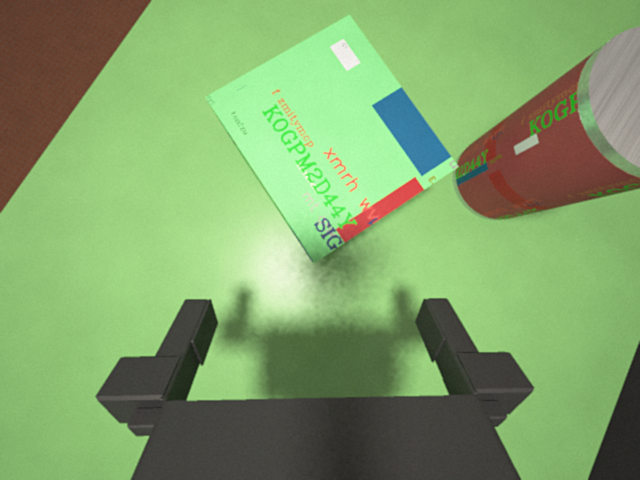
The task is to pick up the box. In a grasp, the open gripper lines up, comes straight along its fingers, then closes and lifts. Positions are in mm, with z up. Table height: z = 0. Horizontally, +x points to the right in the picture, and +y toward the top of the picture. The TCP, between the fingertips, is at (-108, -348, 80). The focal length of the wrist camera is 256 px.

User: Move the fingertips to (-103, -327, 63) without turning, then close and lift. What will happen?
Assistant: The fingers miss it, and close on air.

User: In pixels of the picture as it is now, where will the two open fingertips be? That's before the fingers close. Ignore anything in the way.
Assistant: (236, 267) and (414, 268)

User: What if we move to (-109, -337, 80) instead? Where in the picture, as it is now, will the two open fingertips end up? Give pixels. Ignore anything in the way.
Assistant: (213, 288) and (415, 288)

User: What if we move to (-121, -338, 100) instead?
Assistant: (168, 293) and (409, 293)

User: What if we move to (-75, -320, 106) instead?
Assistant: (276, 251) and (518, 252)

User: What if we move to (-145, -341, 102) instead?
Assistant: (105, 304) and (357, 303)

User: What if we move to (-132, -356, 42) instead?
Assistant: (198, 313) and (359, 312)

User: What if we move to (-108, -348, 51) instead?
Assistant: (232, 302) and (399, 302)

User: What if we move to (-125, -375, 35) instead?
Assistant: (211, 340) and (367, 338)

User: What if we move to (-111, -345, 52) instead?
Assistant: (226, 298) and (394, 297)
